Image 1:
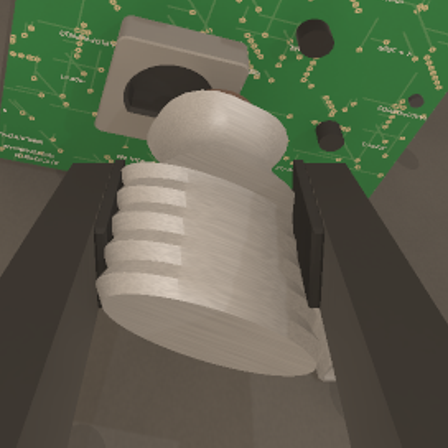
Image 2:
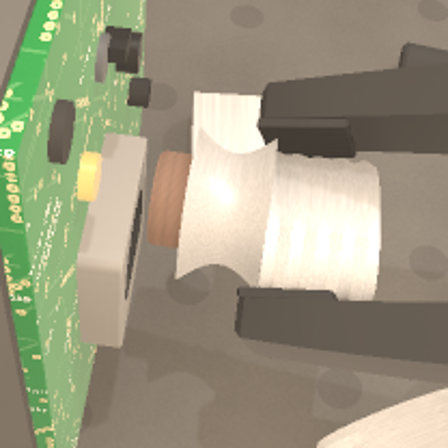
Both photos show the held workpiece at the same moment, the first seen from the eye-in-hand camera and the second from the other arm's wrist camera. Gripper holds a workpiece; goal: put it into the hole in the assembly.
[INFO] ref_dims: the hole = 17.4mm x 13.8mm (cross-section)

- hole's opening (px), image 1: x=169, y=100
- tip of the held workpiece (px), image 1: x=217, y=118
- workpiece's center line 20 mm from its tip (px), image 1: x=216, y=208
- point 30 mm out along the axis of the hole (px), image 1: x=154, y=246
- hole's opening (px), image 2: x=134, y=245
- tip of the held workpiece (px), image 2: x=155, y=197
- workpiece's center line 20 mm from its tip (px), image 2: x=267, y=214
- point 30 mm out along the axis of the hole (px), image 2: x=309, y=268
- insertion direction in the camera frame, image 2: [-0.99, -0.13, 0.06]
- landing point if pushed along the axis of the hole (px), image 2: x=143, y=195
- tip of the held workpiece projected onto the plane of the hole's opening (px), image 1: x=217, y=110
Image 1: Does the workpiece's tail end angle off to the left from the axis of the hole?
yes
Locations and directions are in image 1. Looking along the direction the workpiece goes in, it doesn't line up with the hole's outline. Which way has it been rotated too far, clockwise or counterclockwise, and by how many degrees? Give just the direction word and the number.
clockwise 13
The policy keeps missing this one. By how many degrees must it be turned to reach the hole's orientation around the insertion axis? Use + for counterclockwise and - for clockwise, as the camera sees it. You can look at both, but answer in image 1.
13°
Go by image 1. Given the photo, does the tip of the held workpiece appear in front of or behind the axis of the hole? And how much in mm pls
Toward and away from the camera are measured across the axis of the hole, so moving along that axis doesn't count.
2.7 mm behind
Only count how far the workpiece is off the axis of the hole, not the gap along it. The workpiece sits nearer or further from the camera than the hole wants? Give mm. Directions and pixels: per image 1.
Further, 2.7 mm.
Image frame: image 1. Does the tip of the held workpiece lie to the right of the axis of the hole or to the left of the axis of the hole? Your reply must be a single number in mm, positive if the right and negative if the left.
10.2
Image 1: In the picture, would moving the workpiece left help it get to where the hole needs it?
Yes
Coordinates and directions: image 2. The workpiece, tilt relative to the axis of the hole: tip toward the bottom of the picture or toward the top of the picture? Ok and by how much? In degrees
1° up
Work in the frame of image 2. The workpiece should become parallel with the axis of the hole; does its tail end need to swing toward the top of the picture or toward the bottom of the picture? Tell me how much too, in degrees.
1° up
